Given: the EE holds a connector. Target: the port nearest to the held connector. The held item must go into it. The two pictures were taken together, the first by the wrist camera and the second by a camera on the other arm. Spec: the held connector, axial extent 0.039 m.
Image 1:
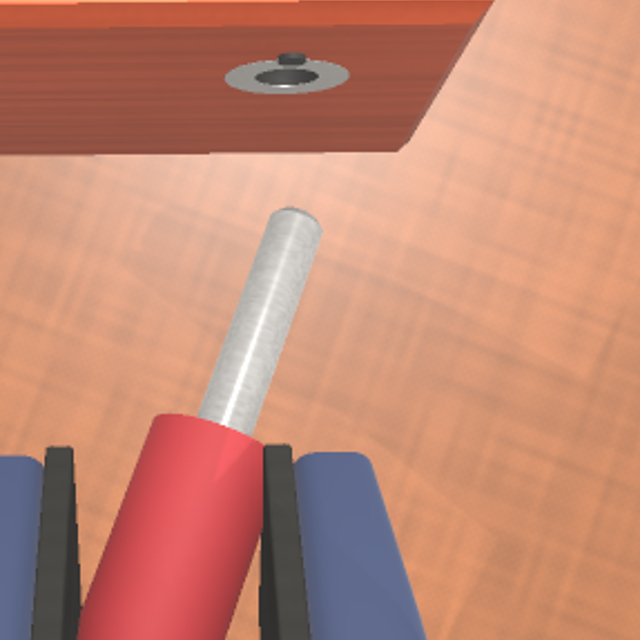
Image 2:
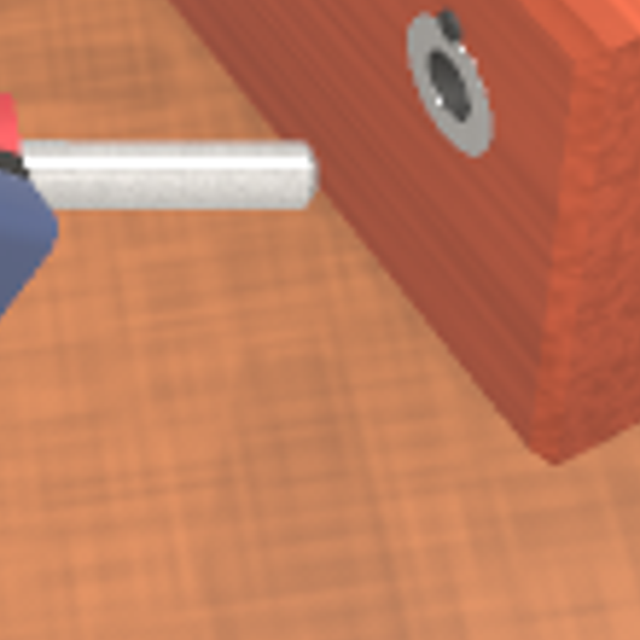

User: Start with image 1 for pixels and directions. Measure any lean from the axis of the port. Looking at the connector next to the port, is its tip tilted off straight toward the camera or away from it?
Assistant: Its tip is tilted off away from the camera.

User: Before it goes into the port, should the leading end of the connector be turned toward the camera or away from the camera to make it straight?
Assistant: toward

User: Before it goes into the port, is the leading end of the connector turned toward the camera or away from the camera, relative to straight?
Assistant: away

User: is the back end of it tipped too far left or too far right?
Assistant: left

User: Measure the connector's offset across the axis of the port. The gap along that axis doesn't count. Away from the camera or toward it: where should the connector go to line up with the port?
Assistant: Toward it

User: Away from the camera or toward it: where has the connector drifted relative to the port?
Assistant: Away from it

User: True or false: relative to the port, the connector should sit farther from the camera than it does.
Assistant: False

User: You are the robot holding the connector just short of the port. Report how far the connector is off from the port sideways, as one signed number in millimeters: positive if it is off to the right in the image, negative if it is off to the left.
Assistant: +0.6 mm
